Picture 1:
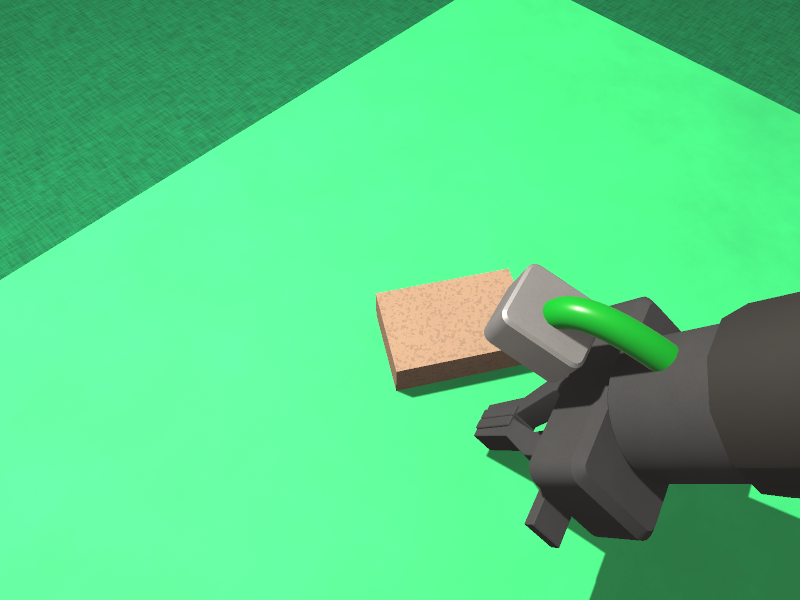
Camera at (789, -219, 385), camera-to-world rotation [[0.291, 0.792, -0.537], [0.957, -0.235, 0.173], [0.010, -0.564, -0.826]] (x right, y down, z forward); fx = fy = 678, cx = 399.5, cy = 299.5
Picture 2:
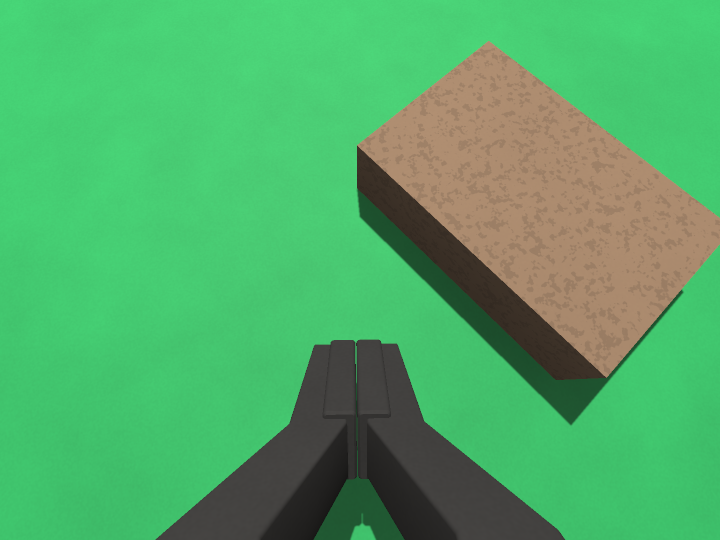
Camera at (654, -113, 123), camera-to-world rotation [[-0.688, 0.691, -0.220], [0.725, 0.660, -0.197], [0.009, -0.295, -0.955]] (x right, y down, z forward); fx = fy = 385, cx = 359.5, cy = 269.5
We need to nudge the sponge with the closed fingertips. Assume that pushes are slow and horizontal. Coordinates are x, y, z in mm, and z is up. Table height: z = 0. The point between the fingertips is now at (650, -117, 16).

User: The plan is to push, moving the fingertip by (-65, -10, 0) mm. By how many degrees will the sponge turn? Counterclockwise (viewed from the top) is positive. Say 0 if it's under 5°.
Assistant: -20

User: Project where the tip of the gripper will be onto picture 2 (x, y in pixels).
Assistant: (476, 190)

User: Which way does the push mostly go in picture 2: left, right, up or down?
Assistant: up

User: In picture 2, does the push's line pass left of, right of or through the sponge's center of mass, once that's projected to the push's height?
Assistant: Left of it
